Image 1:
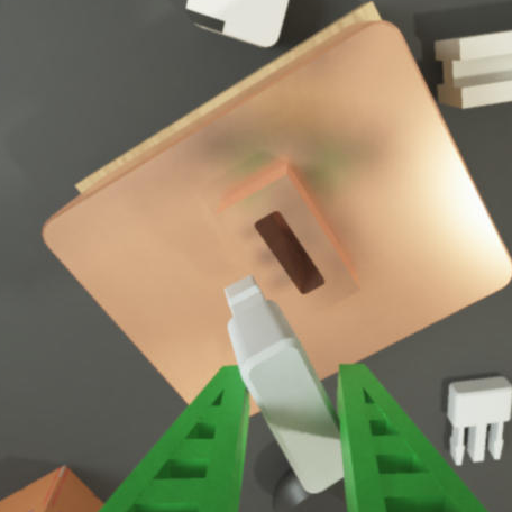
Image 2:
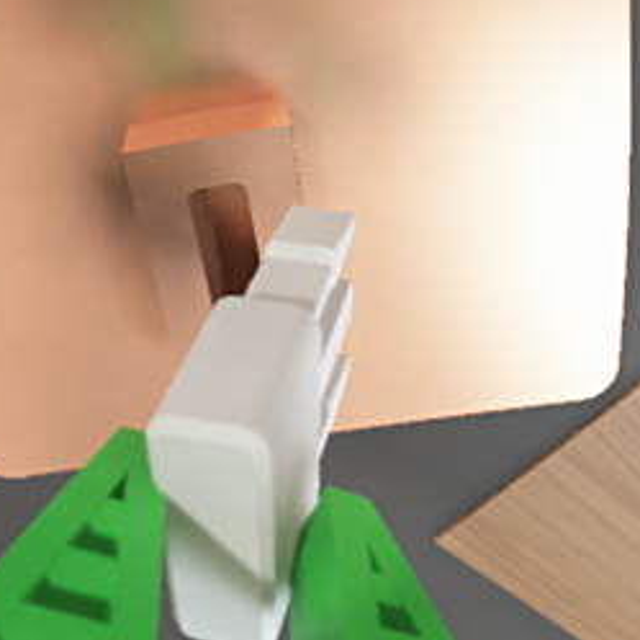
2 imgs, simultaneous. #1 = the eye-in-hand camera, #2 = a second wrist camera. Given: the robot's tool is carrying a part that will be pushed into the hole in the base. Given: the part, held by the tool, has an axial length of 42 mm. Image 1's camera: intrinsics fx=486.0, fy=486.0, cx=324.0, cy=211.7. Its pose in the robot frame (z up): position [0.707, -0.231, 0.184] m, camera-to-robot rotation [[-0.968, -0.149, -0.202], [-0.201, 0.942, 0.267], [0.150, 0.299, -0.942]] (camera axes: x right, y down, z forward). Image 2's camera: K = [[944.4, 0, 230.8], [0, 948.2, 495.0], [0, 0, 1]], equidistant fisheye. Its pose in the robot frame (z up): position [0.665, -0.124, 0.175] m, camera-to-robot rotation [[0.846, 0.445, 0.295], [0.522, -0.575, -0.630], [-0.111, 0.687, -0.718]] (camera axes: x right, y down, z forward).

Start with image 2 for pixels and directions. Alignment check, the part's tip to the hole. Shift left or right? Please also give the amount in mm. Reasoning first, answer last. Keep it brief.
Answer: Tip at [322, 291], hole at [232, 269]
Gap along the axis ≈ 16.3 mm
Pushed straight in, it lands at [312, 229]
Its miss has a component of 82.3 px right
Scale that way ≈ 7.51 px/mm
Offset = 82.3 / 7.51 = 11.0 mm
So: 11.0 mm left

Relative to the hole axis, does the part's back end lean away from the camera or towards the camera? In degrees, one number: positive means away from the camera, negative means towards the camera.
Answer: 2

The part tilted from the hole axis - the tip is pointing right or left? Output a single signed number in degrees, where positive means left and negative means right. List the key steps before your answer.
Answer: Tip at [322, 291]
30 mm back along its center line: [251, 462]
If it were straight, that would be at [346, 456]
The difference has a component of 95.7 px left
At about 10.72 px/mm, that's 95.7 / 10.72 = 8.9 mm
Its back end leans asin(8.9 / 30) = 17° that way, so its tip points right
So: -17

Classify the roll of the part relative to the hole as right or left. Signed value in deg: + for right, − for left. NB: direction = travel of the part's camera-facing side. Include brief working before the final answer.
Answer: Across its tip, its midline runs from [292, 287] to [352, 295]
Matched to the hole, that would run from [292, 291] to [352, 292]
So it's rolled about 8° right
So: 8

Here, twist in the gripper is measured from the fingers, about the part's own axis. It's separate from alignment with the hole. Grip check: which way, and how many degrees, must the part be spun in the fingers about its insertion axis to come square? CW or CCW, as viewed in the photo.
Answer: CW 25°

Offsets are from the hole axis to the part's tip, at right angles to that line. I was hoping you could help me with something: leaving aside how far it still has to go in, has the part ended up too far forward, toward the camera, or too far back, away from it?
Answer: forward

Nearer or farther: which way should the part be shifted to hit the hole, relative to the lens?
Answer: Farther
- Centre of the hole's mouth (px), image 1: [290, 254]
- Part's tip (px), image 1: [258, 319]
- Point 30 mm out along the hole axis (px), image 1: [289, 317]
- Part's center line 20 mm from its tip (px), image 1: [275, 358]
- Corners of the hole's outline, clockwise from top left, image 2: [185, 191], [245, 181], [275, 341], [221, 349]
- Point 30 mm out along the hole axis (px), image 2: [233, 403]
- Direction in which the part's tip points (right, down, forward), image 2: [0.29, -0.69, 0.66]
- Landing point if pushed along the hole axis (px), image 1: [262, 285]

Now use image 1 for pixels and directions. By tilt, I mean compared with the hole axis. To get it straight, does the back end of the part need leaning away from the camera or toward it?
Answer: Away from the camera

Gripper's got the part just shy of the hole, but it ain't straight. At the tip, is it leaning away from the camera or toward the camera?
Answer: Away

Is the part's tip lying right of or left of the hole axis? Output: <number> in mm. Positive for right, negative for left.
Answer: -6.7
